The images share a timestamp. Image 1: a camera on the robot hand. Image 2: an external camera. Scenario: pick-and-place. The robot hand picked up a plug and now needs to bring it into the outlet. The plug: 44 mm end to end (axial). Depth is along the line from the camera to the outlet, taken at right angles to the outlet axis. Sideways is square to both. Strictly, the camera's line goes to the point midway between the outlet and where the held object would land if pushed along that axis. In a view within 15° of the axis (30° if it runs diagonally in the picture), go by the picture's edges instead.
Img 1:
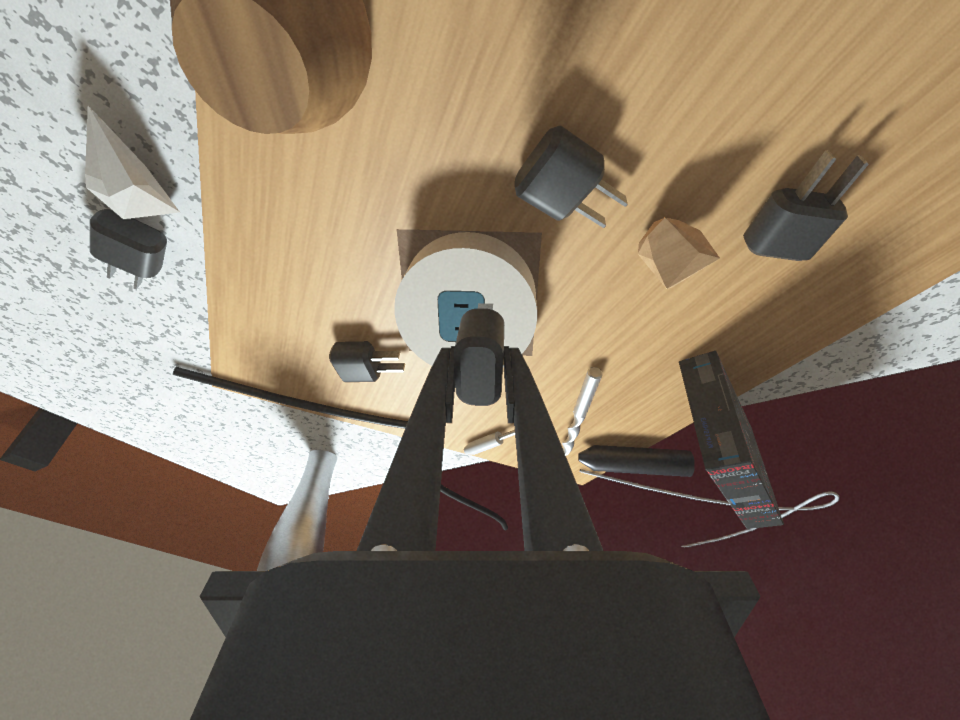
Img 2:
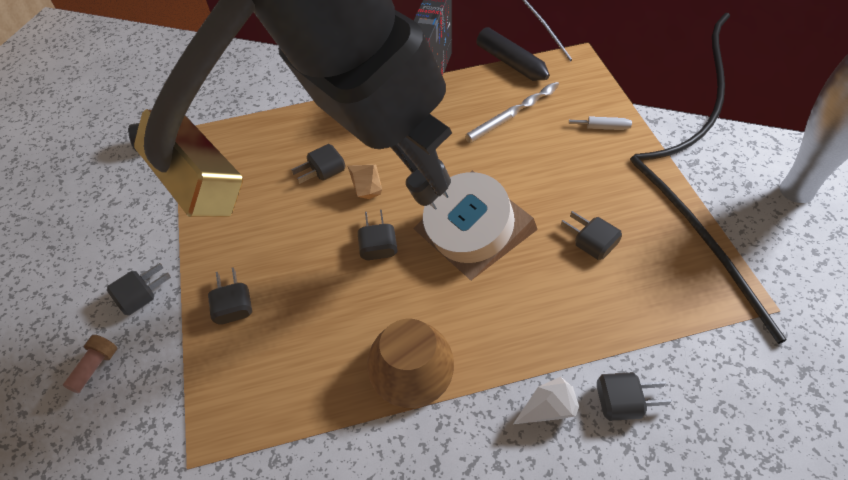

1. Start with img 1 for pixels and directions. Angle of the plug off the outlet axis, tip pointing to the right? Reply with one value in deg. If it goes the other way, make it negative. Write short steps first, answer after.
Tip at (485, 317)
30 mm back along its center line: (480, 355)
If it were straight, that would be at (480, 355)
The difference has a component of 0.0 px to the left
At about 2.64 px/mm, that's 0.0 / 2.64 = 0.0 mm
Its tail end leans asin(0.0 / 30) = 0° that way
=> 0
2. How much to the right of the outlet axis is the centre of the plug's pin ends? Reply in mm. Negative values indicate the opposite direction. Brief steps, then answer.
Tip at (485, 317), outlet at (461, 317)
Gap along the axis ≈ 20.0 mm
Pushed straight in, it lands at (488, 297)
Its miss has a component of 22.9 px to the right
Scale that way ≈ 2.09 px/mm
Offset = 22.9 / 2.09 = 11.0 mm
=> 11.0
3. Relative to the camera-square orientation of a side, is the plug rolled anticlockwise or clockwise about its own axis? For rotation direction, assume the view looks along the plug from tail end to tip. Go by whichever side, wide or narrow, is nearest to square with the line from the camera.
Anticlockwise
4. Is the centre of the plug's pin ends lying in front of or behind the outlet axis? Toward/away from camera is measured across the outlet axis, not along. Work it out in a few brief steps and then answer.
Img 1: tip at (485, 317), outlet at (461, 317)
Img 2: tip at (439, 201), outlet at (467, 212)
Let g be the gap along the axis, d the offset away from img 1's camera, and s the offset to the right in img 1
s ≈ 10.9 mm
In img 1 it looks -2.3 mm out along the axis: 0.49 g + 0.87 d - 0.04 s = -2.3
In img 2 it looks -15.1 mm across the axis (right is positive): 0.98 d - 0.2 s = -15.1
Solving: g = 19.6 mm, d = -13.2 mm
=> In front
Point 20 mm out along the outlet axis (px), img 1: (456, 338)
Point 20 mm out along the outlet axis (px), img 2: (461, 200)
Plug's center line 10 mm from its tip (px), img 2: (436, 195)
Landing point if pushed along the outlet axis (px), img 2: (446, 212)
